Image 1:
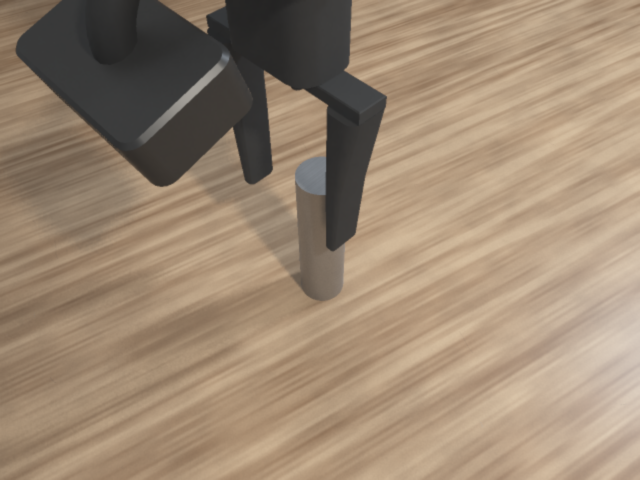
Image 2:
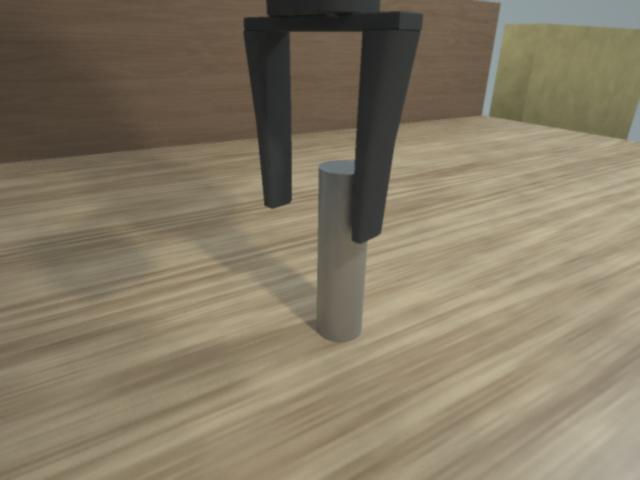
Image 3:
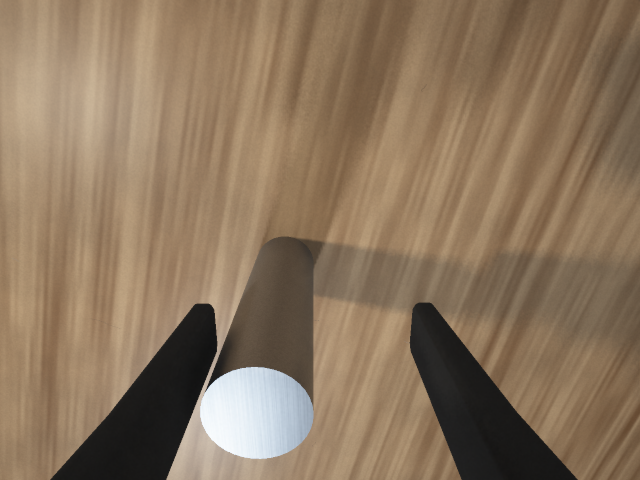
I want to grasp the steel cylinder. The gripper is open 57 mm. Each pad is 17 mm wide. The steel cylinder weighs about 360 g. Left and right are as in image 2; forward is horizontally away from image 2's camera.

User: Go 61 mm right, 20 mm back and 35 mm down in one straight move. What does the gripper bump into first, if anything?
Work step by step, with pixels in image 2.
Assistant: Path of the gripper's tip: (318, 220) to (438, 301)
Height above the table: 62 mm to 28 mm
After 37 mm, a finger hits the steel cylinder at (329, 167).
Answer: The steel cylinder
